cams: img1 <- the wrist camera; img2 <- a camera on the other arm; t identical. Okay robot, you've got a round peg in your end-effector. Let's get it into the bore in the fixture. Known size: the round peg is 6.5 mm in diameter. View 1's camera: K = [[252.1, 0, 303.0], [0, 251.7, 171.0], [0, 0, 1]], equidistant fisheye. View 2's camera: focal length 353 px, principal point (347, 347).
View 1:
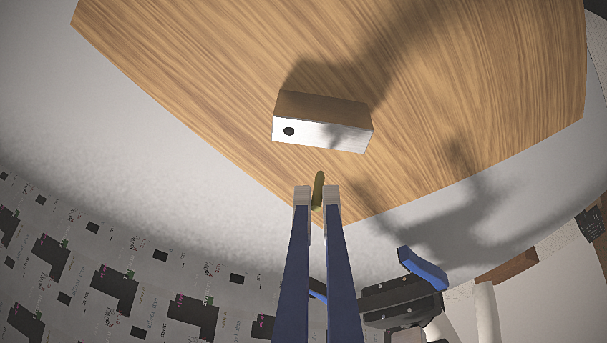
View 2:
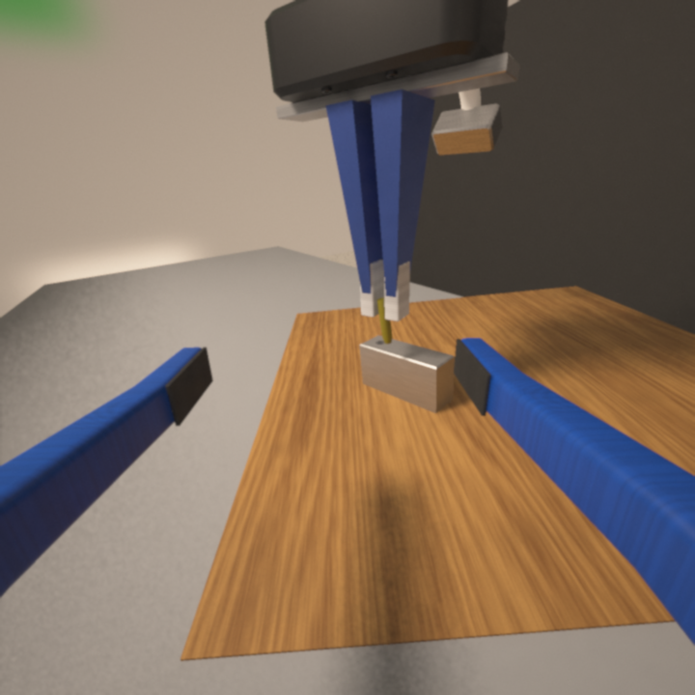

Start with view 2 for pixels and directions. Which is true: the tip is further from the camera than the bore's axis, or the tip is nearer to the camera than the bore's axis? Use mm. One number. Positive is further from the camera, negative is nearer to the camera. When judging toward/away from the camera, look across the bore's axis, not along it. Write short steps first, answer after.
View 2: tip at (388, 342), bore at (380, 342)
View 1: tip at (320, 172), bore at (288, 131)
Let g be the gap along the axis, d the offset away from view 2's camera, and s the offset to the right in view 2
s ≈ 5.2 mm
In view 2 it looks -0.5 mm out along the axis: 0.92 g + 0.4 d = -0.5
In view 1 it looks 23.8 mm out along the axis: 0.63 g - 0.58 d - 0.53 s = 23.8
Solving: g = 13.2 mm, d = -31.5 mm
Answer: -31.5
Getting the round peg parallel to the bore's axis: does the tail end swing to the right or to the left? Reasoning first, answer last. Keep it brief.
Tip at (388, 342)
20 mm back along its center line: (384, 313)
If it were straight, that would be at (386, 313)
The difference has a component of 2.6 px to the left
At about 1.63 px/mm, that's 2.6 / 1.63 = 1.6 mm
Its tail end leans asin(1.6 / 20) = 5° that way, so its tip points to the right
Answer: Right
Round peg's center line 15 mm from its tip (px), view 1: (318, 190)
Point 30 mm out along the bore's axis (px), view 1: (283, 164)
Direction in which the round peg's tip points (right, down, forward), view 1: [0.14, -0.73, 0.66]
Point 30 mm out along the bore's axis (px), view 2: (378, 303)
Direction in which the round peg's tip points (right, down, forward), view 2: [0.17, 0.92, 0.36]
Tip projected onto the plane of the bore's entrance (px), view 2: (389, 361)
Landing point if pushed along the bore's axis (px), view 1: (320, 158)
